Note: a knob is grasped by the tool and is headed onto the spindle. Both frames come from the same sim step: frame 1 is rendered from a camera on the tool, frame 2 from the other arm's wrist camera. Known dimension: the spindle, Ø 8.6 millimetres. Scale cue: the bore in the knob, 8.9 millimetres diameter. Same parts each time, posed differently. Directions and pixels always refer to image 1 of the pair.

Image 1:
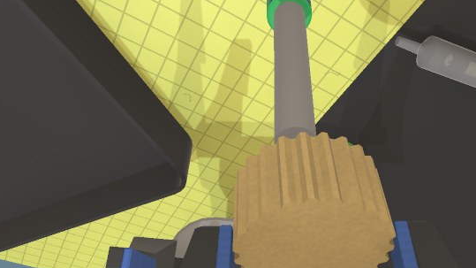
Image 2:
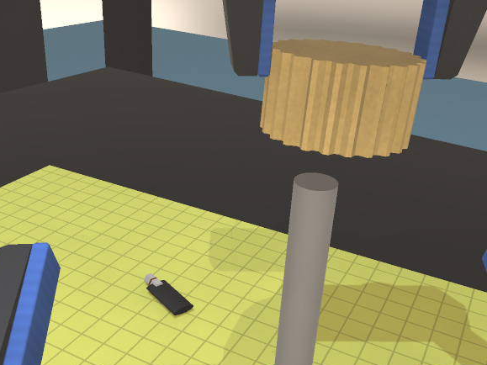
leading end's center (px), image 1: [305, 187]

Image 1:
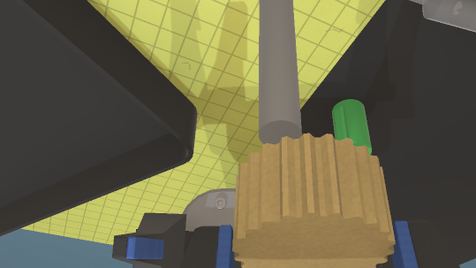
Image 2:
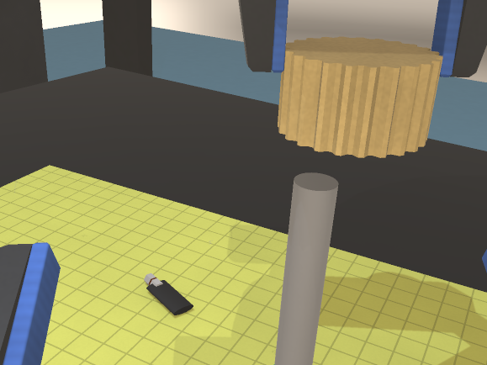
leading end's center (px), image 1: [308, 181]

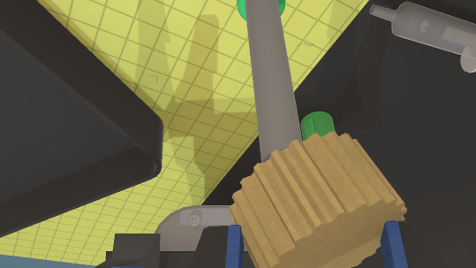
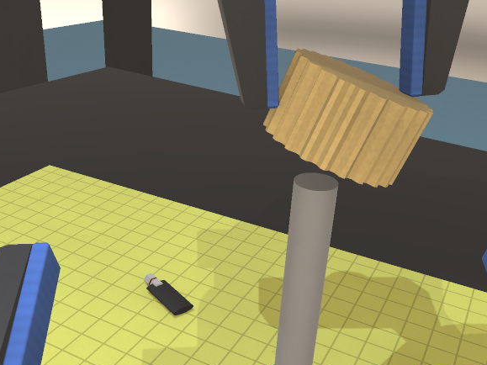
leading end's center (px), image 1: [297, 185]

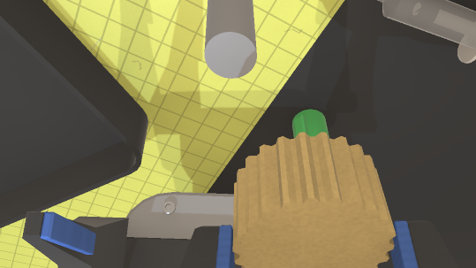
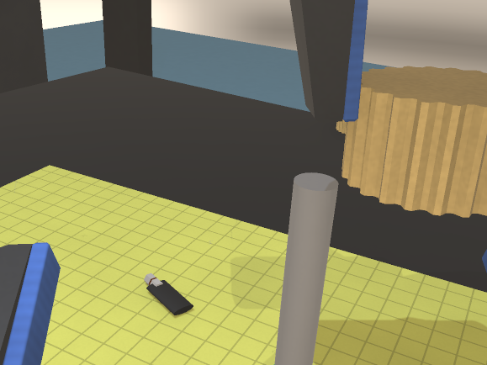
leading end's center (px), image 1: [305, 187]

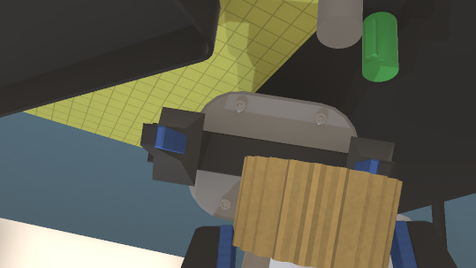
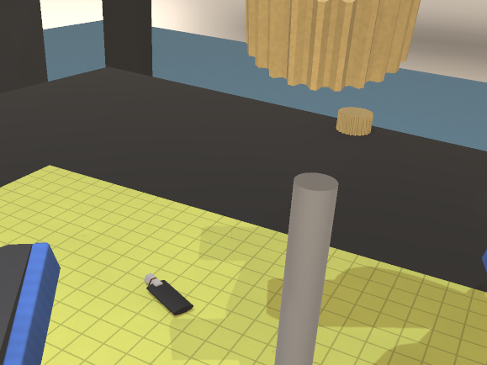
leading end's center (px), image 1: [322, 170]
